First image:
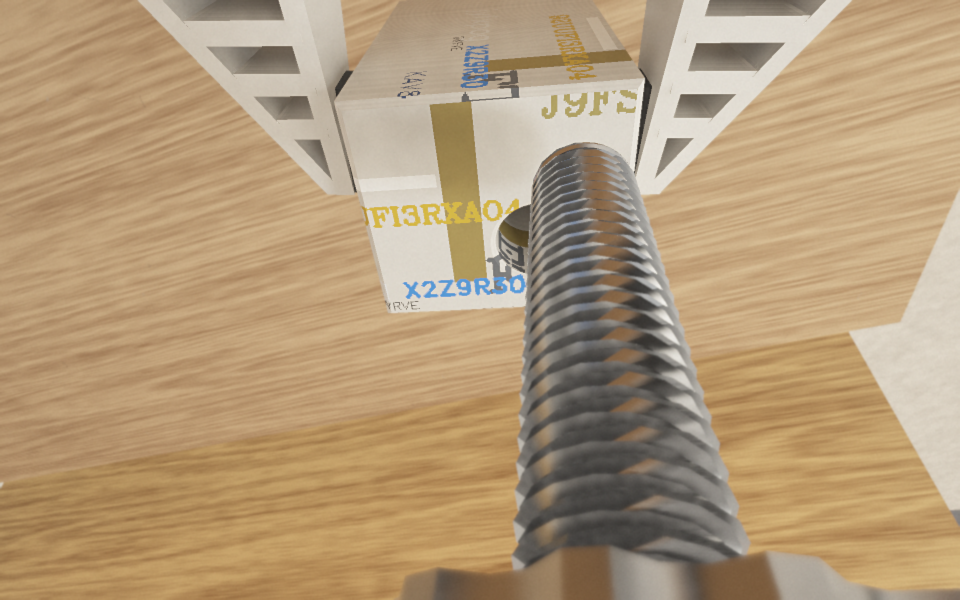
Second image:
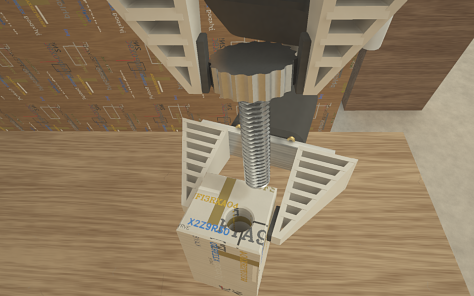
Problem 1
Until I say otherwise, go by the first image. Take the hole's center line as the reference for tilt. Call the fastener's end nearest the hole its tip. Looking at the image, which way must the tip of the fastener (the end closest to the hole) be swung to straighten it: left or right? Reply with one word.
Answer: left
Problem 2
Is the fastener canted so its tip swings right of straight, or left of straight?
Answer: Right
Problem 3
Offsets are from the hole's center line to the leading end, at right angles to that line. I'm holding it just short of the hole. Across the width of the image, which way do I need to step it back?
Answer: To the left.
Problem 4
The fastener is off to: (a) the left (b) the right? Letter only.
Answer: b
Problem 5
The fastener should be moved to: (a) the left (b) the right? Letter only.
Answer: a
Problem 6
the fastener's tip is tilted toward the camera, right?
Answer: no
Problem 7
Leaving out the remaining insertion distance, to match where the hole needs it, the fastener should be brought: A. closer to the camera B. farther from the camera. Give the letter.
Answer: B
